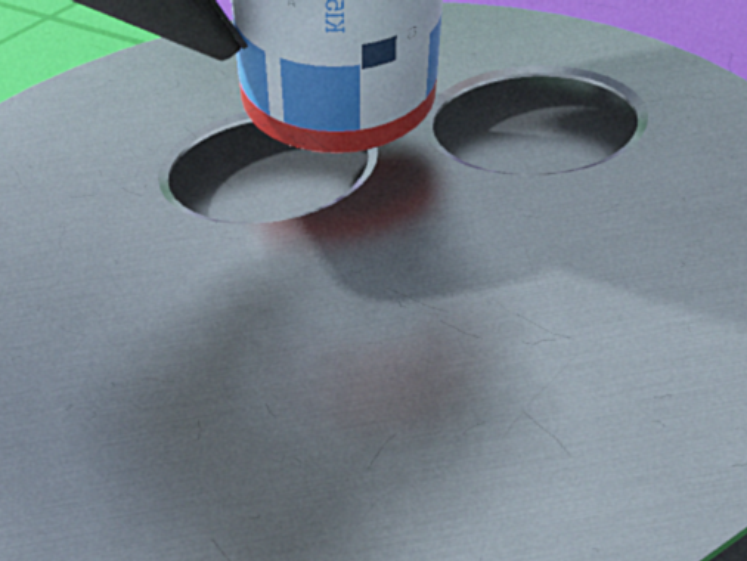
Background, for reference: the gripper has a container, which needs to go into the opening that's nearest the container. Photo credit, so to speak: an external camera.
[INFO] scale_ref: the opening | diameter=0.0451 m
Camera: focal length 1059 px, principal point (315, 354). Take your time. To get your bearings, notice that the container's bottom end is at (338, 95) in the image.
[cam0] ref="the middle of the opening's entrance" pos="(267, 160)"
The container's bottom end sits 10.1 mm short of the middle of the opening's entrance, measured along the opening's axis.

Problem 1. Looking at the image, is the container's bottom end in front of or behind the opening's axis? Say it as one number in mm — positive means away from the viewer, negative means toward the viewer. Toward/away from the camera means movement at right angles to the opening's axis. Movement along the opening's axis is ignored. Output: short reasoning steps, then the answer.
Bottom at (338, 95), opening at (267, 160)
Gap along the axis ≈ 10.1 mm
Pushed straight in, it lands at (342, 136)
Its miss has a component of 14.1 px away from the viewer
Scale that way ≈ 2.25 px/mm
Offset = 14.1 / 2.25 = 6.3 mm
=> 6.3
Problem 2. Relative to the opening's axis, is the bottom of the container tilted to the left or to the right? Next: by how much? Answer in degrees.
4 deg left
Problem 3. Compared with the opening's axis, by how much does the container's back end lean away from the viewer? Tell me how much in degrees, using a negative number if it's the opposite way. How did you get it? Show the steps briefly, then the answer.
If it were straight, the container would be seen about 63° from end-on
It's seen about 52° from end-on
Its back end leans 63 - 52 = 11° toward the viewer, so its bottom points away from the viewer
=> -11
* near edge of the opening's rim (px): (271, 216)
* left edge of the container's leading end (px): (251, 102)
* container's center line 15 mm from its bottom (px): (337, 36)
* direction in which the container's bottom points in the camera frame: [0.03, 0.62, 0.78]
